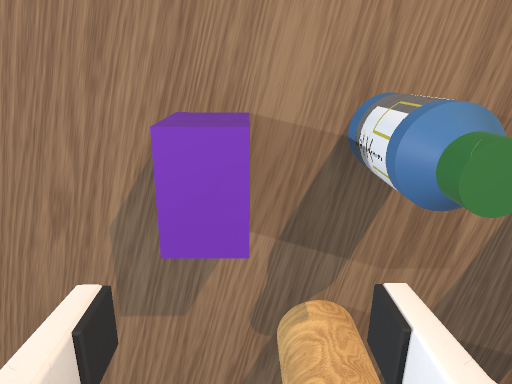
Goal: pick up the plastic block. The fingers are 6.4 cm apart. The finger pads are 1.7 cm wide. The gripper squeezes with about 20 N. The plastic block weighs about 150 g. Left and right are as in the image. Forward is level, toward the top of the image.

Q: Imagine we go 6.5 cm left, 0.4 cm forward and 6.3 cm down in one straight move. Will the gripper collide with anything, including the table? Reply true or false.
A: false
